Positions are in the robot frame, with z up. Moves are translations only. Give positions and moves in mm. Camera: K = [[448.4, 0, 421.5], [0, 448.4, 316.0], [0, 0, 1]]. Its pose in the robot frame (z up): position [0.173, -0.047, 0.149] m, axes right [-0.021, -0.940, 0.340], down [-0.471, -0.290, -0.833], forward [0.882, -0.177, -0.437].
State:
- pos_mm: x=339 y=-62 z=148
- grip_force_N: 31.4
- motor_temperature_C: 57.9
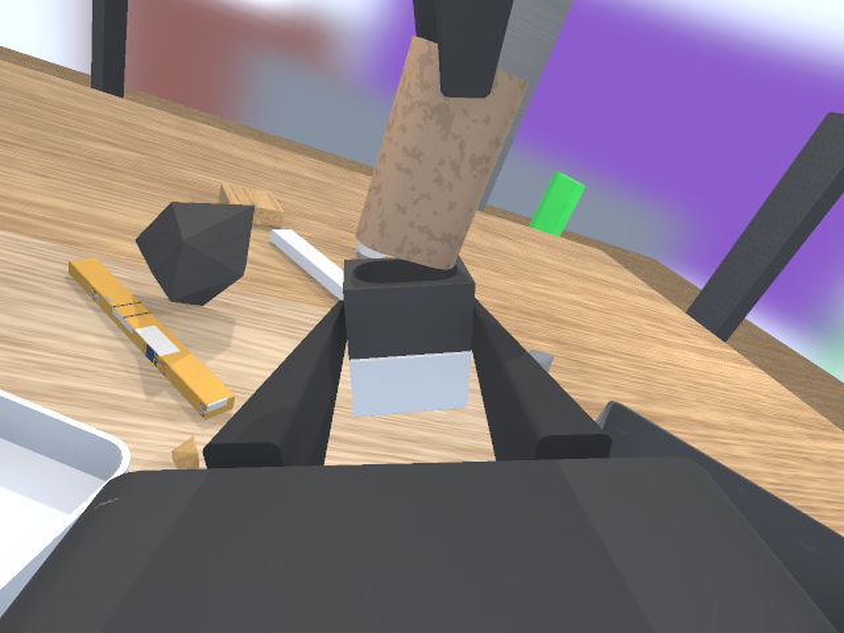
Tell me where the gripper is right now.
x=339 y=-62 z=148
